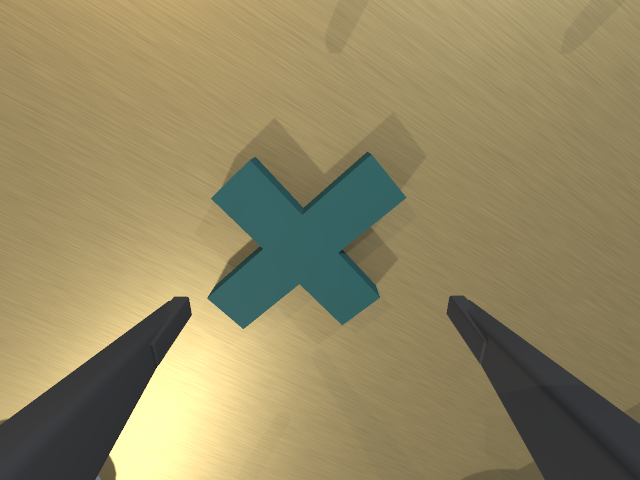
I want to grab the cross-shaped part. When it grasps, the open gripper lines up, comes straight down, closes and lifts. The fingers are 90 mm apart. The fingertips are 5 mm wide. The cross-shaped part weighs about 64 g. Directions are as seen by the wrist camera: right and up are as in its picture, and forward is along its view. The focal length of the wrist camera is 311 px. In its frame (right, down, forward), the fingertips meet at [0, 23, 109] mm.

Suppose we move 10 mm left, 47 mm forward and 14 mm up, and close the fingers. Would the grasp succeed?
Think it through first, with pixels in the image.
Open fingertips: [210, 257] and [390, 256]
Their height above the table: 20 mm
Way in: clear.
Between the pads: nothing. They close 6 mm short of it.
Answer: No.
